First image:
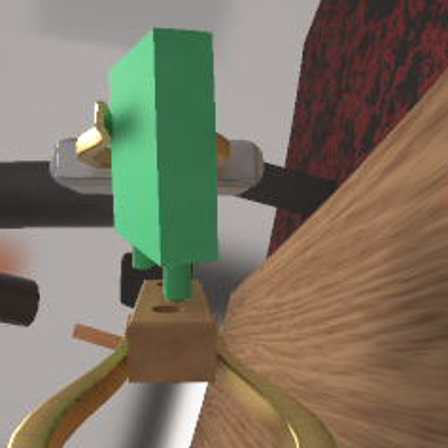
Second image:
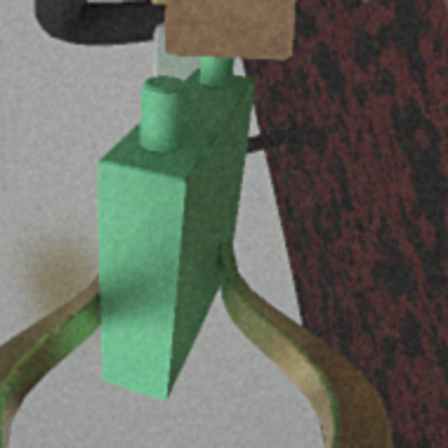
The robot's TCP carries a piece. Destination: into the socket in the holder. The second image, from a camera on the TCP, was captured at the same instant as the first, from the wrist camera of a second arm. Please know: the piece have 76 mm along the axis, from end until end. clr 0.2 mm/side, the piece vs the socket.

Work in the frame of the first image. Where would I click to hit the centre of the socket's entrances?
[167, 295]
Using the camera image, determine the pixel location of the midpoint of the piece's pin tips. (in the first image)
[158, 280]
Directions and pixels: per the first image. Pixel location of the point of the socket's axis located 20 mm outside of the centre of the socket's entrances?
[167, 232]
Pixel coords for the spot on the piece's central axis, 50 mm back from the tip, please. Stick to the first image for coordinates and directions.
[153, 131]
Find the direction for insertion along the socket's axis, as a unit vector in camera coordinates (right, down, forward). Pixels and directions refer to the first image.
[0.00, 1.00, 0.04]
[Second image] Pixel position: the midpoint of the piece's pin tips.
[196, 55]
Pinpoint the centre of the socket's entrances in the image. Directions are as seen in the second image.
[208, 35]
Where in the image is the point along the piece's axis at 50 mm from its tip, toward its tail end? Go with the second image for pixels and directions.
[181, 245]
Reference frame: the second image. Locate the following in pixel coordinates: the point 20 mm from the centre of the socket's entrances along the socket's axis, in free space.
[205, 119]
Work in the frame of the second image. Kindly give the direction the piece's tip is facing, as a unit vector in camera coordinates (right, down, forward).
[0.05, -0.91, -0.40]
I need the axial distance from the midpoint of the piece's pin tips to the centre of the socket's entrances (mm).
3.3 mm
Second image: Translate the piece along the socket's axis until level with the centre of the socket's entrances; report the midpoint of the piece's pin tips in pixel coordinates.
[197, 40]
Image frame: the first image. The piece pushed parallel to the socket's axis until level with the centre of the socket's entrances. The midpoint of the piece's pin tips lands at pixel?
[158, 289]
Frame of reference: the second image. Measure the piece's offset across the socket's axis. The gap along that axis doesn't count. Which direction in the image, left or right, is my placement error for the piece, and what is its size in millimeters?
Left, 2.5 mm
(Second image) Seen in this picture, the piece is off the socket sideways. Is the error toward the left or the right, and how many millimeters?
Toward the left, 2.5 mm
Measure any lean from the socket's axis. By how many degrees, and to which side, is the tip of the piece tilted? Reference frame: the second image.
2.1° to the right
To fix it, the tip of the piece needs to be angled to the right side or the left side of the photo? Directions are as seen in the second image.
It needs to be angled to the left side.
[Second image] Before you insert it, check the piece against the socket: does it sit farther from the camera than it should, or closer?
Closer
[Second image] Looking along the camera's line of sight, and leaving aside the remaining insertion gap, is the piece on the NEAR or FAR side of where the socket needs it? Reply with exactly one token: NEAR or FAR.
NEAR
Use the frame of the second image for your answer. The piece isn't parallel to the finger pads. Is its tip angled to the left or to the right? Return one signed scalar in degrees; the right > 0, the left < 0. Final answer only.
2.6
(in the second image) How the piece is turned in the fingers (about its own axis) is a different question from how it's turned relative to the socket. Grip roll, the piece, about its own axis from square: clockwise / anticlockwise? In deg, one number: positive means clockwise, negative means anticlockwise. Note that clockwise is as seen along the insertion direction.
-19.7
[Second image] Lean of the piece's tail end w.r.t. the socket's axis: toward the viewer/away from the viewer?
Away
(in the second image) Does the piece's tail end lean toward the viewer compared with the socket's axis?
No
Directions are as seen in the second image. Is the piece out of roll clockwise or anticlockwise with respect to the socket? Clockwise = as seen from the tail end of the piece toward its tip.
Anticlockwise
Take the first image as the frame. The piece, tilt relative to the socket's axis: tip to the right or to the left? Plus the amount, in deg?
Right, 1.9 deg
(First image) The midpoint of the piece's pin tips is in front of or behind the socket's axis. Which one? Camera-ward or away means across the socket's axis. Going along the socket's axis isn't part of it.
Behind
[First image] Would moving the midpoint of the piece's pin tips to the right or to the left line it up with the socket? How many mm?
Right, 2.8 mm
